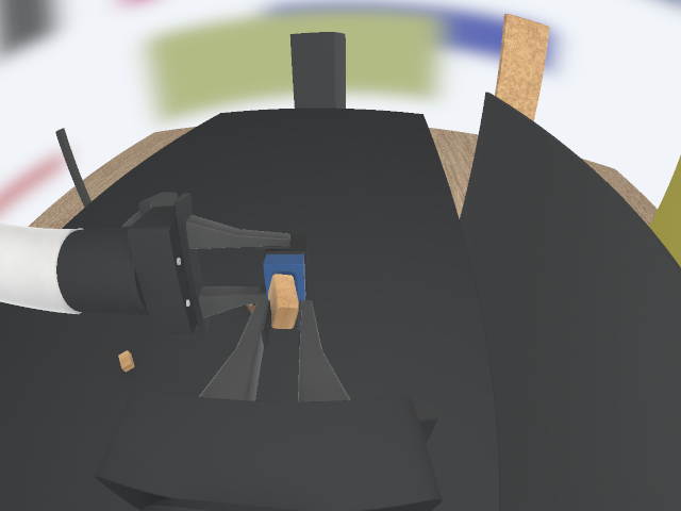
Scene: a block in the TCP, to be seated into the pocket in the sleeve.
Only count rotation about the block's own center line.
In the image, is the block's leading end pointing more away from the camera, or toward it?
Away
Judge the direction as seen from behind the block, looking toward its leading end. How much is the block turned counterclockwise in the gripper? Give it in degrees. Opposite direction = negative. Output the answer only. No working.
-17
